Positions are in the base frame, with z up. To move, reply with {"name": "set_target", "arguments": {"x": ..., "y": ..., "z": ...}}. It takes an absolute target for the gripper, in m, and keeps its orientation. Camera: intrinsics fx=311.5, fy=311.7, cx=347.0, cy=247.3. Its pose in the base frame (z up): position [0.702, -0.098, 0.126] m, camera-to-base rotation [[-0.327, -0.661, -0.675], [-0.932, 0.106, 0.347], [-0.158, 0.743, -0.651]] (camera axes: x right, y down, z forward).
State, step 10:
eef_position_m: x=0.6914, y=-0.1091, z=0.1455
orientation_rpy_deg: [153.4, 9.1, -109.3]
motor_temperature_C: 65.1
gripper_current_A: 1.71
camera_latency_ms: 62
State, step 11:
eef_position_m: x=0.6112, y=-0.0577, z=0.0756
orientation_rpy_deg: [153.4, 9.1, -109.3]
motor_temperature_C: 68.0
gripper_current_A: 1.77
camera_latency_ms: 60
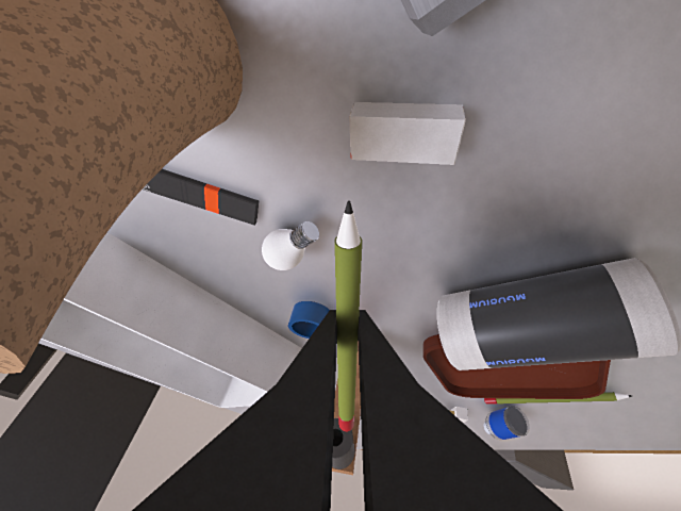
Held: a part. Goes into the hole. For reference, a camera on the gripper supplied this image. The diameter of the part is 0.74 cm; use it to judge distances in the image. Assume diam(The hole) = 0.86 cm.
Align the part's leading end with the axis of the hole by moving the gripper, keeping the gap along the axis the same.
{"name": "set_target", "arguments": {"x": 0.6132, "y": -0.0513, "z": 0.0781}}
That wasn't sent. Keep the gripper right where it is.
{"name": "set_target", "arguments": {"x": 0.6112, "y": -0.0577, "z": 0.0756}}
